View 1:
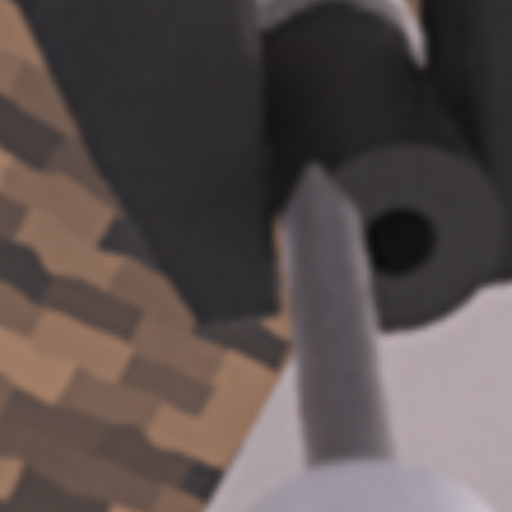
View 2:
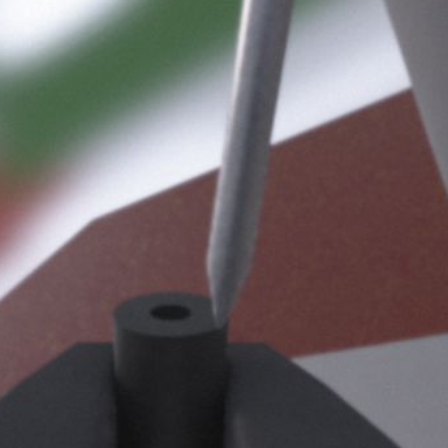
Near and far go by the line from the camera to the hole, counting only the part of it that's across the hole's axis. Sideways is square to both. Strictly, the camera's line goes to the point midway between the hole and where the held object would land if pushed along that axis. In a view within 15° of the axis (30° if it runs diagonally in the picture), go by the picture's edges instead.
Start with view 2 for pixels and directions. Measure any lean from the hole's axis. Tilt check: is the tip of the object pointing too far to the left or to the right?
left

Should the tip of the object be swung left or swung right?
It should be swung right.

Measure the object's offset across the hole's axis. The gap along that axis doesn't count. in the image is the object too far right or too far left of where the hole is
too far right

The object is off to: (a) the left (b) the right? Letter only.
b

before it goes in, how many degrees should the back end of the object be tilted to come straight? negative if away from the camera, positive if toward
+4°

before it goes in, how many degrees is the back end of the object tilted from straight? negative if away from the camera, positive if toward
-4°

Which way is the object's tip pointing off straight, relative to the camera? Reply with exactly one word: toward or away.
toward

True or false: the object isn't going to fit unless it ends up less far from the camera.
False
